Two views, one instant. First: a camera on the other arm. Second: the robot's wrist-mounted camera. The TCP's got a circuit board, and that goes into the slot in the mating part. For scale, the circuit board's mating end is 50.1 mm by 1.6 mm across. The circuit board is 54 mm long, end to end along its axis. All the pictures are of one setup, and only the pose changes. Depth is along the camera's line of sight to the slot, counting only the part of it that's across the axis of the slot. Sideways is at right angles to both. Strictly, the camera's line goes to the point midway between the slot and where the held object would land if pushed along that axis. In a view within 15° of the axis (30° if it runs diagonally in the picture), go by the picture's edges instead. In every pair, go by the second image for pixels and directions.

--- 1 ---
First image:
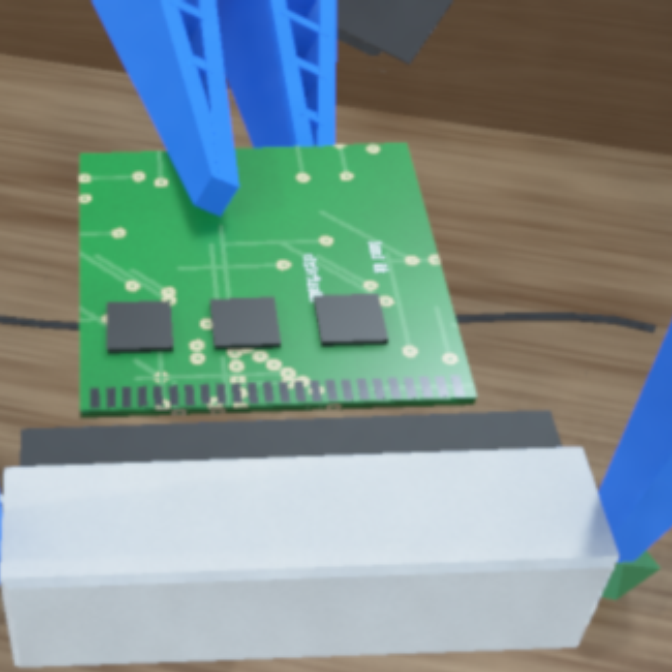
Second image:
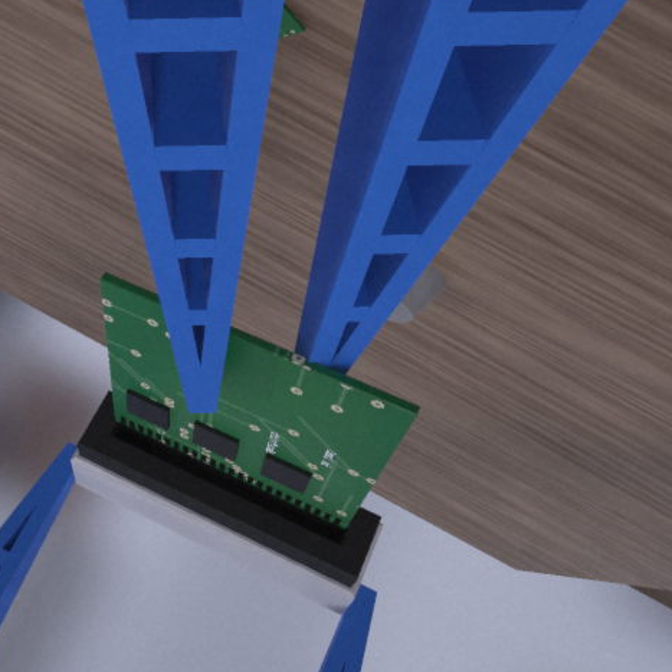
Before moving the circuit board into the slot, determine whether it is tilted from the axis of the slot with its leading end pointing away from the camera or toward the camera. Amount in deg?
0°
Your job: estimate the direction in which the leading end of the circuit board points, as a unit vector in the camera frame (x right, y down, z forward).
[0.03, 0.49, 0.87]

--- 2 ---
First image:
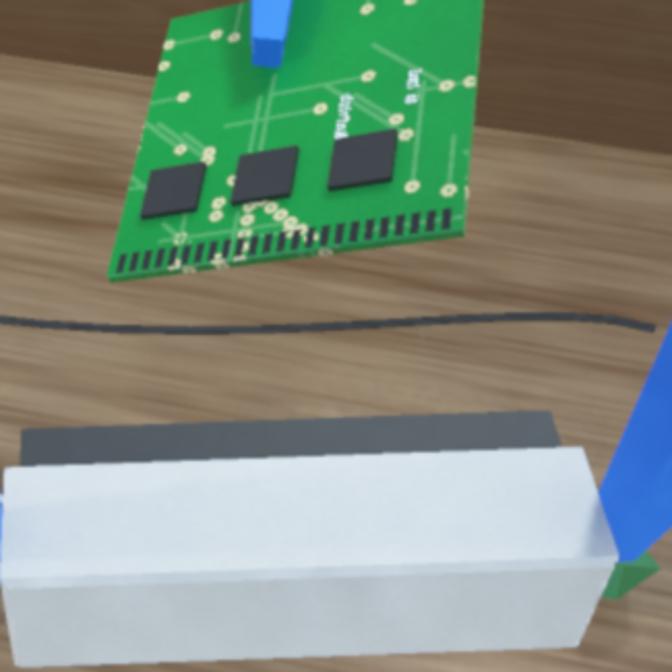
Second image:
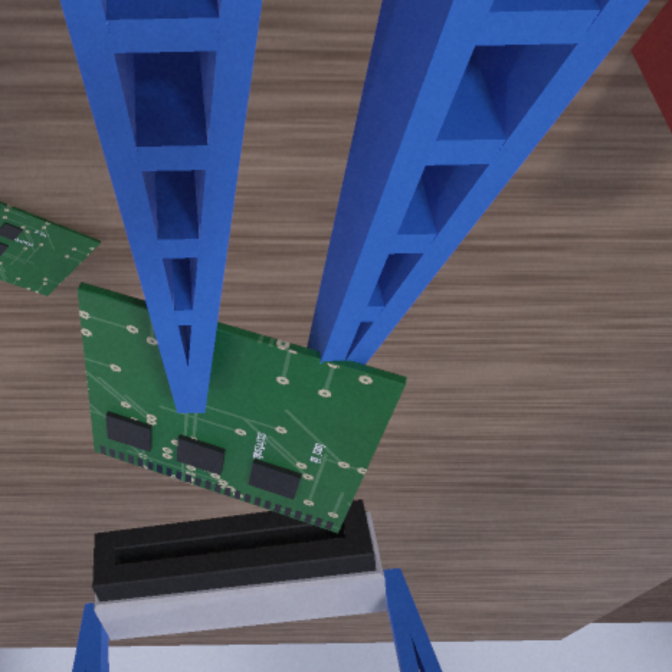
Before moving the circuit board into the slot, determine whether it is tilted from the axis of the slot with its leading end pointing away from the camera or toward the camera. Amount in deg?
12° away
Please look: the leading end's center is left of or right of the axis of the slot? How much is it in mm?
0.7 mm right
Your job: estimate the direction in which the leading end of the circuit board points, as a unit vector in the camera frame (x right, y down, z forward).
[0.01, 0.57, 0.82]

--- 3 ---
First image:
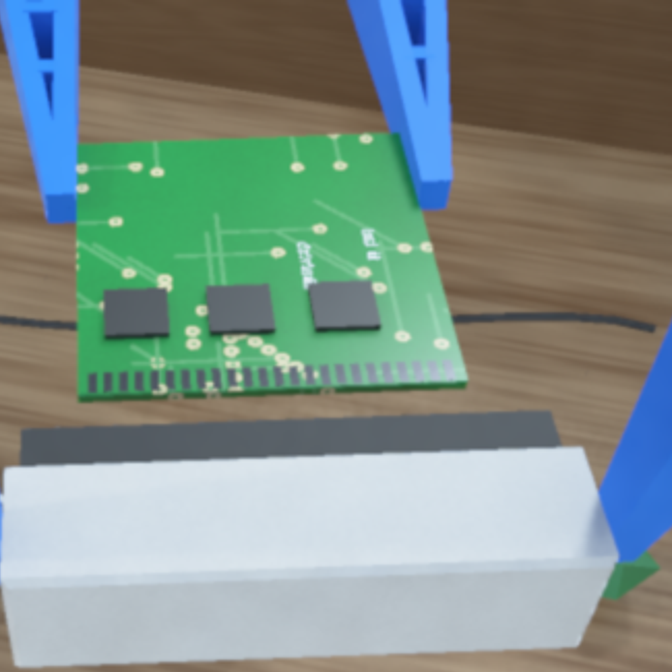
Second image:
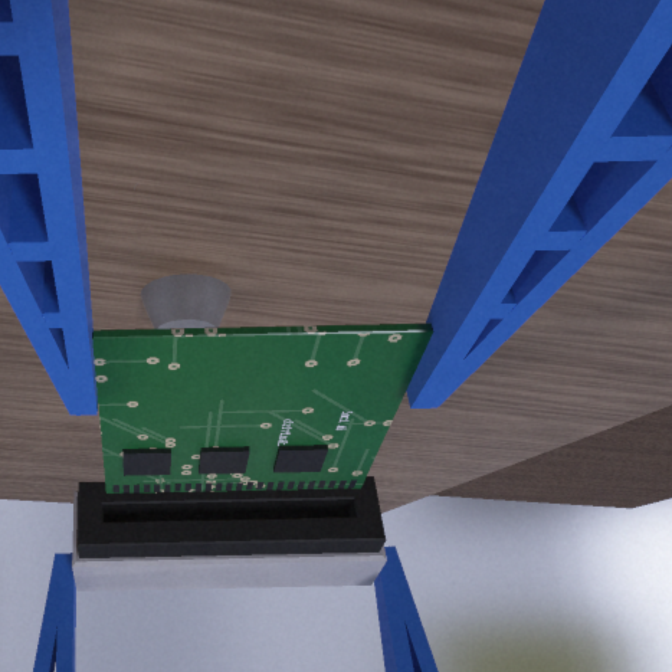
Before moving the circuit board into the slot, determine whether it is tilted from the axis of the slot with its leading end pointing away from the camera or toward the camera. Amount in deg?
0°
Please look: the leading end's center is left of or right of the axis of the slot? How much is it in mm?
0.0 mm
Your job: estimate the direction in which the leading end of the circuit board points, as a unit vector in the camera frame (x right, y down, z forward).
[0.01, 0.57, 0.82]

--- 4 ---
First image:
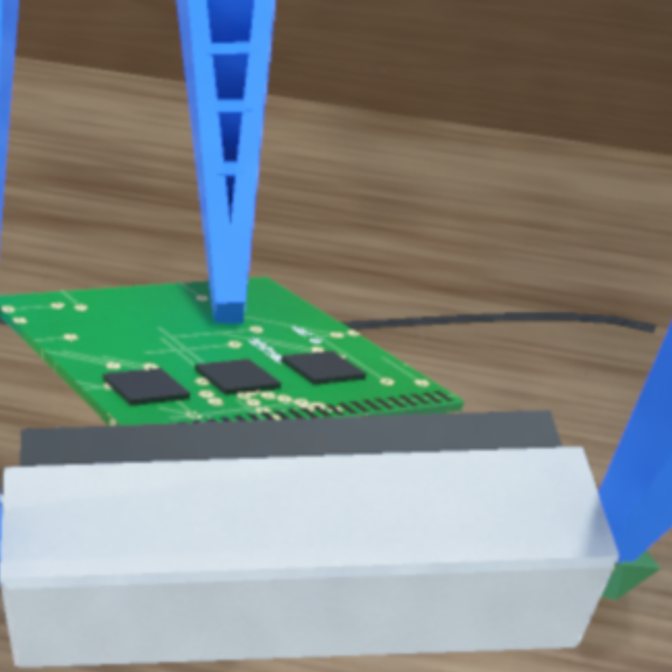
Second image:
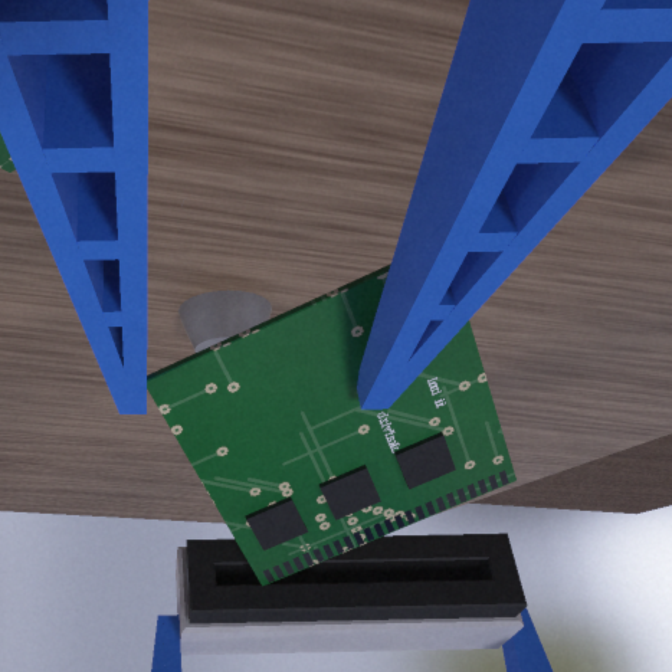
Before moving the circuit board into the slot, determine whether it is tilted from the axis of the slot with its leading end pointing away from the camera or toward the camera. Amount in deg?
1° toward
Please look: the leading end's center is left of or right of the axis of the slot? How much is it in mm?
1.7 mm right
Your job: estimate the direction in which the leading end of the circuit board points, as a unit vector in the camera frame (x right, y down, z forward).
[0.42, 0.74, 0.52]
